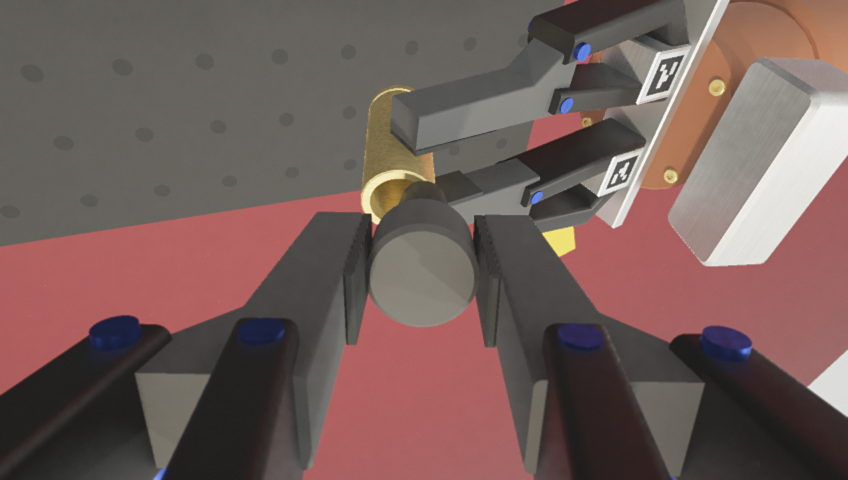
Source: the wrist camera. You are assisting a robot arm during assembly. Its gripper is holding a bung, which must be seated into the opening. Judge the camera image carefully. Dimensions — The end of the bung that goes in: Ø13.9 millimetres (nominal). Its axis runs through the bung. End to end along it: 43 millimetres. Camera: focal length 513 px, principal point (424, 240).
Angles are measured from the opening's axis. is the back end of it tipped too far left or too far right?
left
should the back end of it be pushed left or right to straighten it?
right
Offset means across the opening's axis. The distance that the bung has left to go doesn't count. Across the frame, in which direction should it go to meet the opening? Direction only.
left
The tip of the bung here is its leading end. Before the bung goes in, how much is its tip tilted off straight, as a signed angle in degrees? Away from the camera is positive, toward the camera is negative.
+20°
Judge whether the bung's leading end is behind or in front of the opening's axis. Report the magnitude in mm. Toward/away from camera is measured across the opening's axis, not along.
in front, 1.3 mm
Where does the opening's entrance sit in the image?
(398, 202)
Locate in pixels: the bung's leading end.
(423, 202)
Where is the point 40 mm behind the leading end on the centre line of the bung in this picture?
(422, 273)
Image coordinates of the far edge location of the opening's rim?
(399, 224)
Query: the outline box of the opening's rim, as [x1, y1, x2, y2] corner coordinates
[369, 178, 427, 224]
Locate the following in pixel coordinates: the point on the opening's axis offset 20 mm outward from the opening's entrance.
(398, 258)
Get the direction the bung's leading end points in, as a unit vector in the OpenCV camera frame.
[0.00, -0.37, 0.93]
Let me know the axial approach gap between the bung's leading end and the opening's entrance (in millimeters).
2.0 mm
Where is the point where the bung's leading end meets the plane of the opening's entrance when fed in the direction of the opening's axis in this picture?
(423, 197)
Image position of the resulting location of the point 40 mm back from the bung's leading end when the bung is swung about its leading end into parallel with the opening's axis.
(430, 334)
